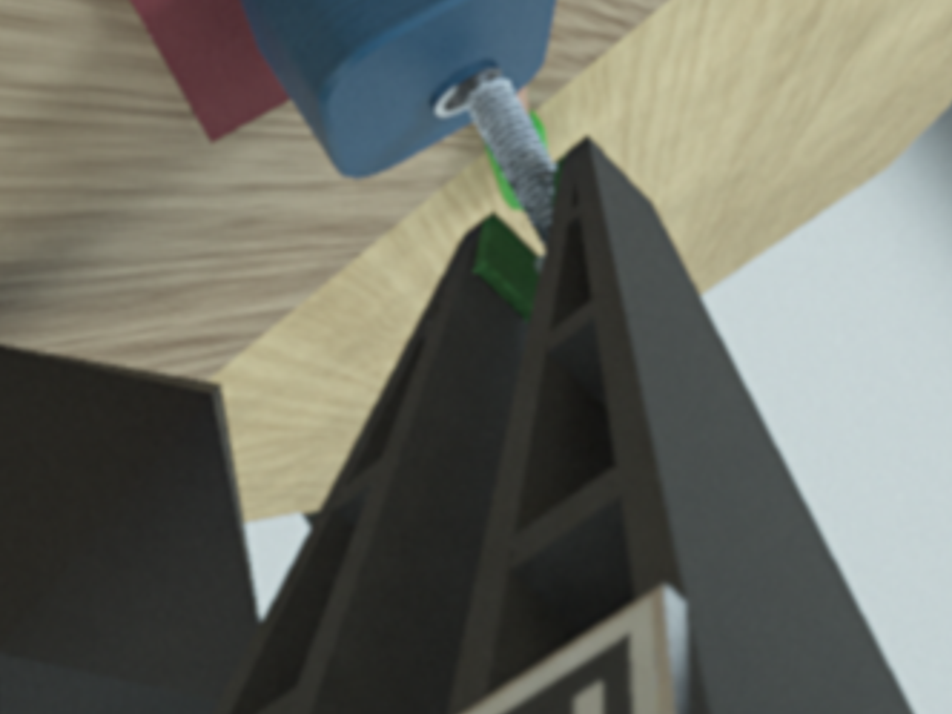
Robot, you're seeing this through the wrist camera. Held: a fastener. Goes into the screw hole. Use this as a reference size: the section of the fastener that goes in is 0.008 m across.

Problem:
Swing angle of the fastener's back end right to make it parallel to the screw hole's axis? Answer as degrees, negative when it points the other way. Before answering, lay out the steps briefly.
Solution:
Leading end at (486, 92)
20 mm back along its center line: (545, 199)
If it were straight, that would be at (557, 195)
The difference has a component of 12.4 px left
At about 6.56 px/mm, that's 12.4 / 6.56 = 1.9 mm
Its back end leans asin(1.9 / 20) = 5° that way, so its leading end points right
Answer: +5
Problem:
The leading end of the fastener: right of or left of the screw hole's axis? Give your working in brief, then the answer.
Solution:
Leading end at (486, 92), screw hole at (469, 92)
Gap along the axis ≈ 0.6 mm
Pushed straight in, it lands at (484, 89)
Its miss has a component of 14.6 px right
Scale that way ≈ 6.43 px/mm
Offset = 14.6 / 6.43 = 2.3 mm
Answer: right
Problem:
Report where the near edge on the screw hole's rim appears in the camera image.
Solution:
(463, 84)
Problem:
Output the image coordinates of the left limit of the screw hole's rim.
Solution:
(443, 109)
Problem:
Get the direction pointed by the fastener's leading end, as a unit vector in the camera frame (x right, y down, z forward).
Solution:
[-0.47, -0.83, 0.29]
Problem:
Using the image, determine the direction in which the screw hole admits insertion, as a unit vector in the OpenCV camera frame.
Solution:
[-0.56, -0.80, 0.21]
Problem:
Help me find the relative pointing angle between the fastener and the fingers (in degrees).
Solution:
52 degrees
